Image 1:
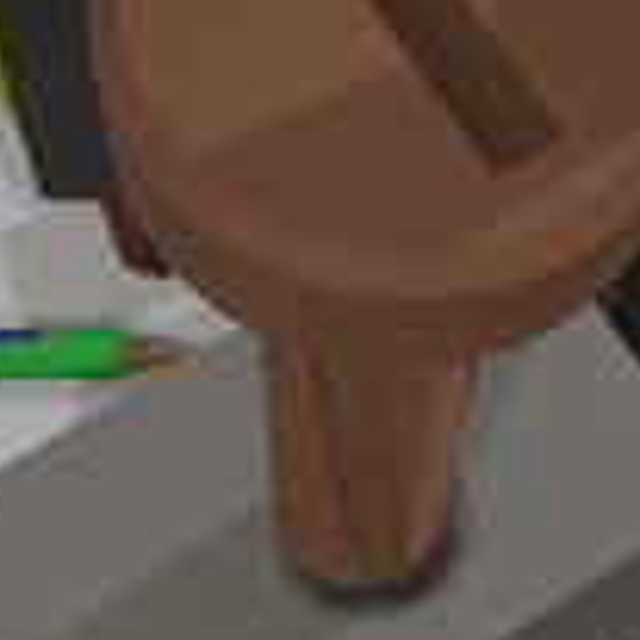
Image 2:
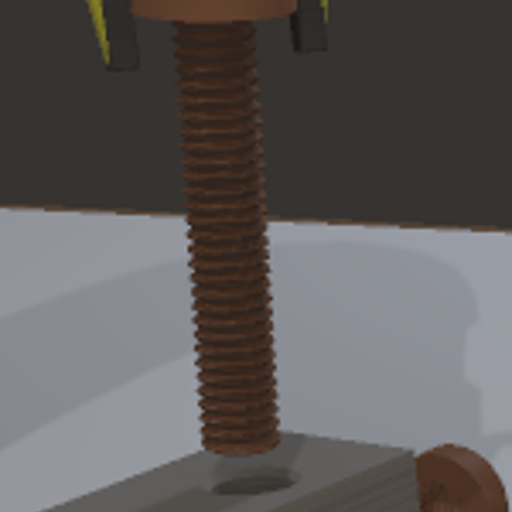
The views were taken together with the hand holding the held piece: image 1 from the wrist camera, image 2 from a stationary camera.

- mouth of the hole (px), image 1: (373, 523)
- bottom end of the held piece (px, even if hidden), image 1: (356, 507)
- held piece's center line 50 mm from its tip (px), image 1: (370, 364)
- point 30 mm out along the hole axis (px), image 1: (371, 439)
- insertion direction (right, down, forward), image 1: [-0.03, 0.35, 0.94]
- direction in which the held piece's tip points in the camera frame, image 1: [-0.07, 0.30, 0.95]
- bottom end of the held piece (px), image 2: (241, 444)
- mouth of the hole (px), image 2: (251, 480)
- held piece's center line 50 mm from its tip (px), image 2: (227, 240)
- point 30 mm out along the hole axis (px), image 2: (237, 361)
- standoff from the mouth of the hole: 0.97 cm
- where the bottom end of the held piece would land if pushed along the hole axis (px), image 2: (245, 483)
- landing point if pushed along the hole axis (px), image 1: (357, 531)
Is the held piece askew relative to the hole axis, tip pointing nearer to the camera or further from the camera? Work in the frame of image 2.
further
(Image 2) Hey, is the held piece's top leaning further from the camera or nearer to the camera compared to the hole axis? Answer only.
nearer
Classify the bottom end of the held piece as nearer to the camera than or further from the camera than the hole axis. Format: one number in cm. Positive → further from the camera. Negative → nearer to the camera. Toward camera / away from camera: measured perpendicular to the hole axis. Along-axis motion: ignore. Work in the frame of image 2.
-0.15
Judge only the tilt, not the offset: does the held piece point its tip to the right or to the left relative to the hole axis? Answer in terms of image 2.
left
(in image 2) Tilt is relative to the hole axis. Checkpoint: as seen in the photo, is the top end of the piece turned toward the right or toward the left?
right
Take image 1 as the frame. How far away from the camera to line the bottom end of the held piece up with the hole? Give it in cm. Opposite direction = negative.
0.10
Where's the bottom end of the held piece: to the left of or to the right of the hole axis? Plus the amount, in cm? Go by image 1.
left, 0.20 cm
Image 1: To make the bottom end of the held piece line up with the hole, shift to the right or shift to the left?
right
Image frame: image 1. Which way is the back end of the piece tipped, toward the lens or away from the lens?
Toward the lens
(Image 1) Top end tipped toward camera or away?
toward
